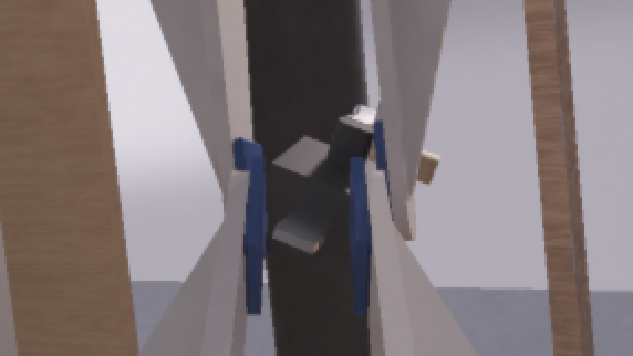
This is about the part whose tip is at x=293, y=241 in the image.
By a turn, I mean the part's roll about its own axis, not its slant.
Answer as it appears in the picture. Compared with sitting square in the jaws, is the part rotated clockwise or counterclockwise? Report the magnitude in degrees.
clockwise, 27°
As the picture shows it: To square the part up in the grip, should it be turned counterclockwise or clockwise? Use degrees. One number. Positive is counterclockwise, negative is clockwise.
+27
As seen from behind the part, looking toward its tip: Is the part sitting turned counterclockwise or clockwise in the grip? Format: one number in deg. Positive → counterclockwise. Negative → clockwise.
+27
